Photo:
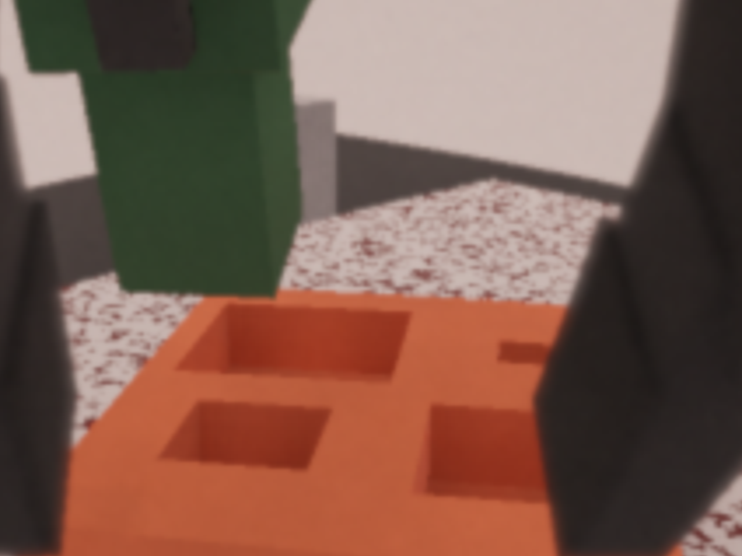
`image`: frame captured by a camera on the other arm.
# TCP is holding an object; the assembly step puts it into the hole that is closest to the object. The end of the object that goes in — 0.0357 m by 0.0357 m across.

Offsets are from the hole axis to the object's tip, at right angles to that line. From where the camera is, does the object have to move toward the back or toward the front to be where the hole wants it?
front
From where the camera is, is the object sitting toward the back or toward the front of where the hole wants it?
back
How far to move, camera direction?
3 mm toward the camera.
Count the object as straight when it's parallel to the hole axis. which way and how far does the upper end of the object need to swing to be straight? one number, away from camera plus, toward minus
+18°
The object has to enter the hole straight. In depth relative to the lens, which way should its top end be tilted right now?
Away from the lens
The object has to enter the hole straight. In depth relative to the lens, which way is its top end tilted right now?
Toward the lens
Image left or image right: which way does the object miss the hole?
Image left
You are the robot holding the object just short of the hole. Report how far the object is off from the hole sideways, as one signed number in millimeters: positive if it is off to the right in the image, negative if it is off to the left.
-6 mm
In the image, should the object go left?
No
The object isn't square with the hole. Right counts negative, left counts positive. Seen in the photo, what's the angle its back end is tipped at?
4°
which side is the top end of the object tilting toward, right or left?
left
